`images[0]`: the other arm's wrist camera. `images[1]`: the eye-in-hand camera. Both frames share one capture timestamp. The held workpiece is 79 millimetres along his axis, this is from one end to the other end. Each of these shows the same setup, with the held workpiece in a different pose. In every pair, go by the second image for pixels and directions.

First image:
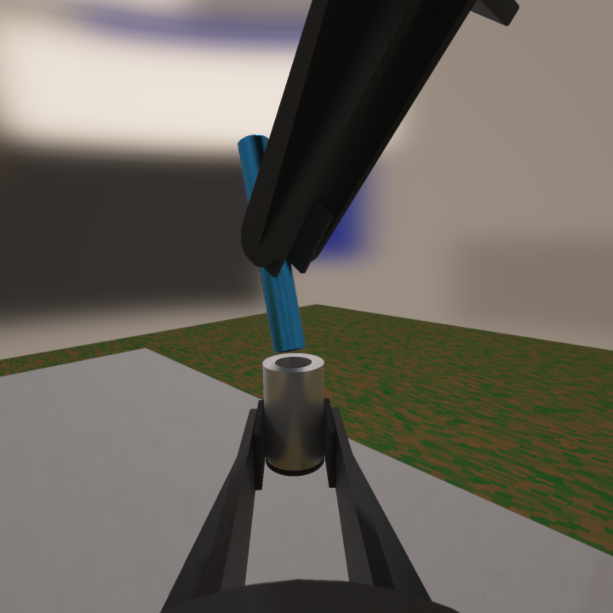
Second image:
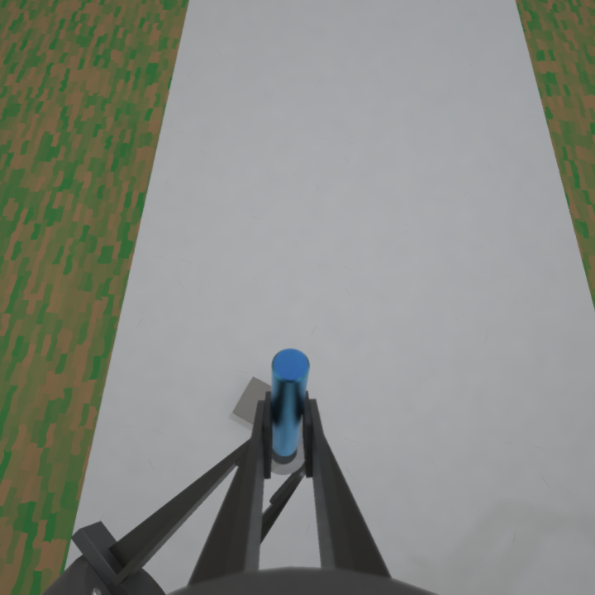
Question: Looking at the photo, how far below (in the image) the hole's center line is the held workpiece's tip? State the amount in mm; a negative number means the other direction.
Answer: -2.4
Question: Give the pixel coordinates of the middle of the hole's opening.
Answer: (283, 449)
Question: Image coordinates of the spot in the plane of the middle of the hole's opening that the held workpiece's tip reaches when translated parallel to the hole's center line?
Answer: (284, 443)

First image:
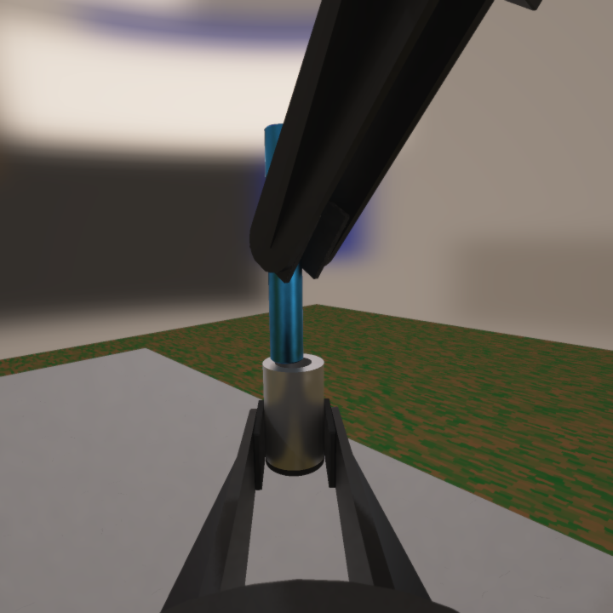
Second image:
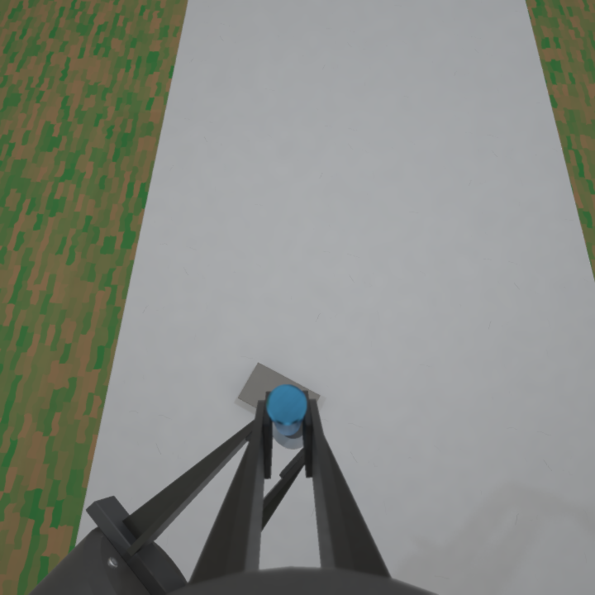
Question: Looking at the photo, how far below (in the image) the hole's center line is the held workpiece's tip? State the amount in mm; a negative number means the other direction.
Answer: -0.6
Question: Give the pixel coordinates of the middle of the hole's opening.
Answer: (293, 424)
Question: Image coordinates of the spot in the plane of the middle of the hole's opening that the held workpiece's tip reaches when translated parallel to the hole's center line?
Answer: (287, 422)

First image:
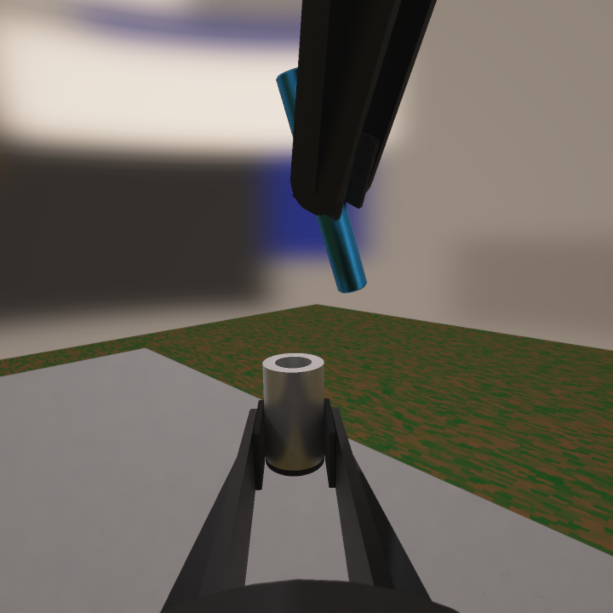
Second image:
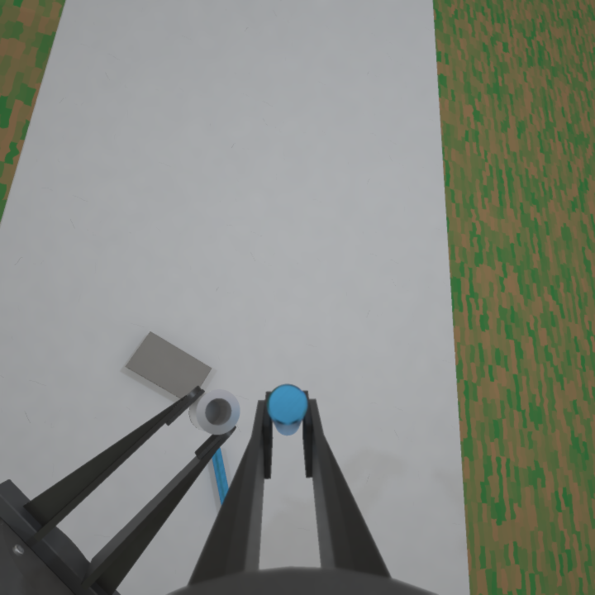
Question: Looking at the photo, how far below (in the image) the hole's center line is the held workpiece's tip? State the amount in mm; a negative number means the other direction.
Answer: 4.9
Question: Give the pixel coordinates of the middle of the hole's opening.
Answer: (218, 411)
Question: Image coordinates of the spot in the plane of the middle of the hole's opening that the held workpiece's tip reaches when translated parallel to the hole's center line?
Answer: (272, 421)
